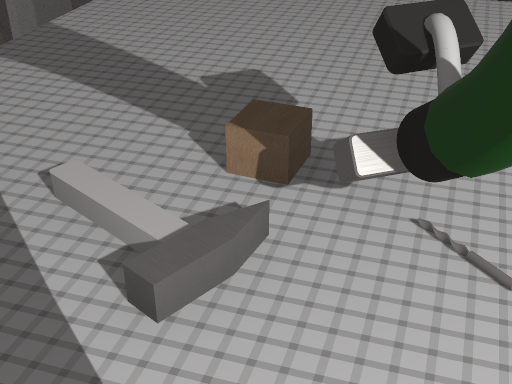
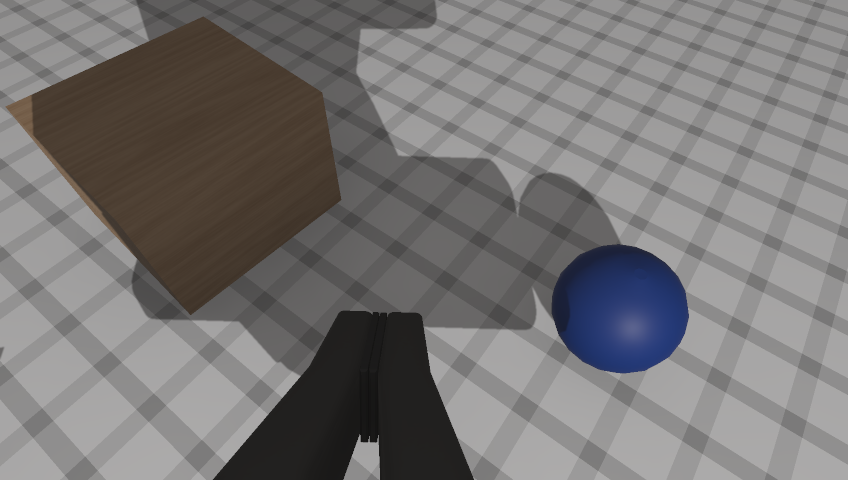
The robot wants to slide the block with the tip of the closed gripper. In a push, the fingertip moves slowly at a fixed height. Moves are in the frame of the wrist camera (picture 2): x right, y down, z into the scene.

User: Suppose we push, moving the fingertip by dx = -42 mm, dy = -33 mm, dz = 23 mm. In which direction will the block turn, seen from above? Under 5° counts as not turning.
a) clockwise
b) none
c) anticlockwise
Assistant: b

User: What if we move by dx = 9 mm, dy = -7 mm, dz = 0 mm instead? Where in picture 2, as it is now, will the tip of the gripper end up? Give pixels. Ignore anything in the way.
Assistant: (417, 315)
